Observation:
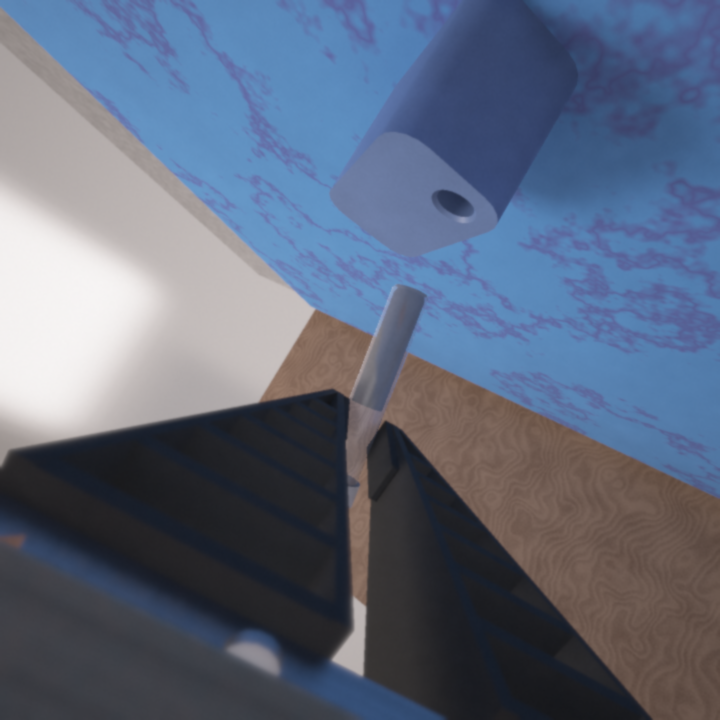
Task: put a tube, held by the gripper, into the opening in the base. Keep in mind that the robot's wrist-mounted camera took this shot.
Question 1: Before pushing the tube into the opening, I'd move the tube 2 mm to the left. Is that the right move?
No. Swing the tube's tail end 9 degrees to the left and 6 degrees nearer to the camera, pivoting on its leading end. Then make that move, and guide it straight in.
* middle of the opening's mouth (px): (453, 207)
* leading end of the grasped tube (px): (411, 290)
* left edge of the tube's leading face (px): (395, 284)
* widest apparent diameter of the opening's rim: 41 px
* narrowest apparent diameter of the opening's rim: 21 px
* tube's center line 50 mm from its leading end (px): (351, 445)
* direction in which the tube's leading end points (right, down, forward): [0.36, -0.93, -0.01]
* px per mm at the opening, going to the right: 3.3
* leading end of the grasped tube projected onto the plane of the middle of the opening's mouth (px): (458, 210)
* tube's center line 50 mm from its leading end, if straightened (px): (326, 436)
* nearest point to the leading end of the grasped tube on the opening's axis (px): (406, 287)
